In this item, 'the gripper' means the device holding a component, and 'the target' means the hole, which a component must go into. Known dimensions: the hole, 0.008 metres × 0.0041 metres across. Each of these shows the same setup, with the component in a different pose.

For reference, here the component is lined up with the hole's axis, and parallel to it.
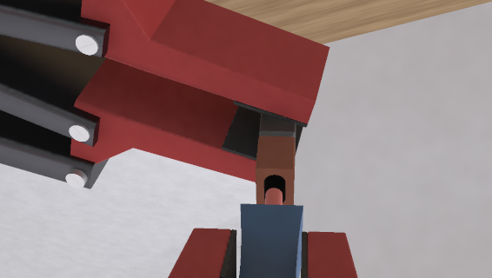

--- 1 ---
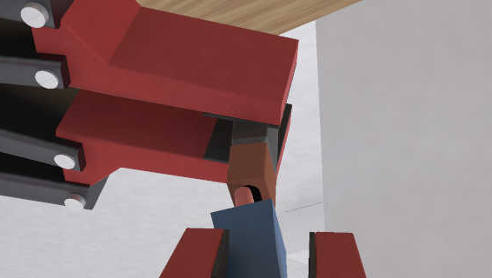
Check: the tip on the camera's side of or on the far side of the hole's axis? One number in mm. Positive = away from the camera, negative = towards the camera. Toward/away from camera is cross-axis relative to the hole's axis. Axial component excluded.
-0.5
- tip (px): (244, 198)
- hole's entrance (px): (251, 199)
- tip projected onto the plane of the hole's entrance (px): (244, 197)

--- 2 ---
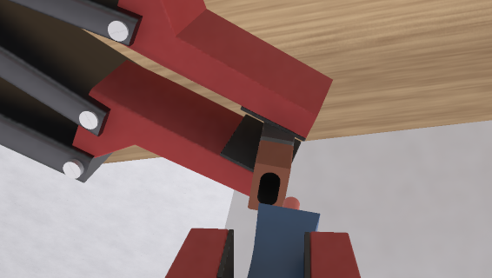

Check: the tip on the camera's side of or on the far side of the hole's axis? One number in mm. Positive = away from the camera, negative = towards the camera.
-2.1
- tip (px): (290, 210)
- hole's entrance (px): (268, 189)
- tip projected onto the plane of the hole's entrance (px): (293, 184)

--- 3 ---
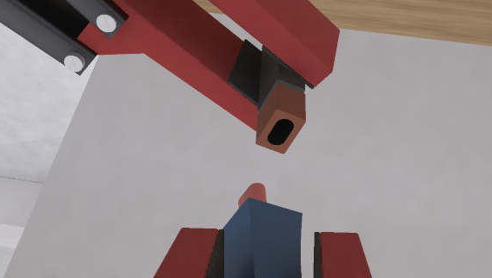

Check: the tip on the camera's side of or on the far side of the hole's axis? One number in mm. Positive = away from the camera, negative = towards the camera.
-5.7
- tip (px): (251, 194)
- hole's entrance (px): (280, 132)
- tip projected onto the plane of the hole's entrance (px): (257, 111)

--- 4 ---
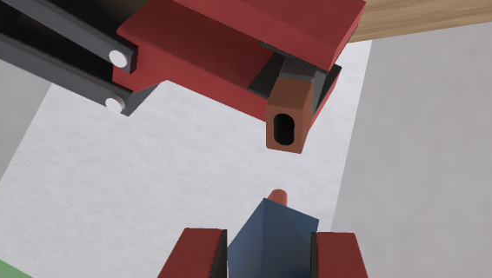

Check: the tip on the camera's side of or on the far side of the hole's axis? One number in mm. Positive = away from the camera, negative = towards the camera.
7.8
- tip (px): (274, 200)
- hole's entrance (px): (283, 129)
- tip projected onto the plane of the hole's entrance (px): (287, 161)

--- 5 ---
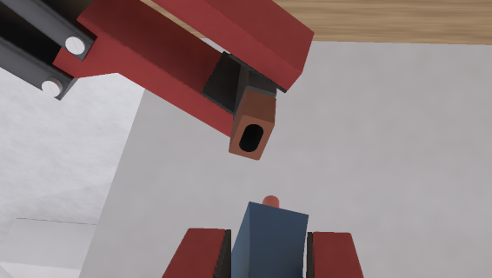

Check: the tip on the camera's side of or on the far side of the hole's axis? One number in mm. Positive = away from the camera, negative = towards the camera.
-1.3
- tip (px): (268, 209)
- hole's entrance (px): (251, 138)
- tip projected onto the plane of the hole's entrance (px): (273, 135)

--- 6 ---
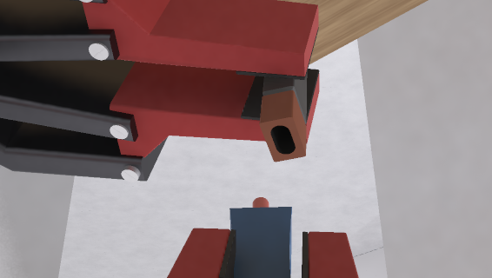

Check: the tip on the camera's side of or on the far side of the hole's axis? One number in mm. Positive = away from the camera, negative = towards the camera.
2.1
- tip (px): (260, 211)
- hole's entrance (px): (283, 140)
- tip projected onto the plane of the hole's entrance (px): (266, 146)
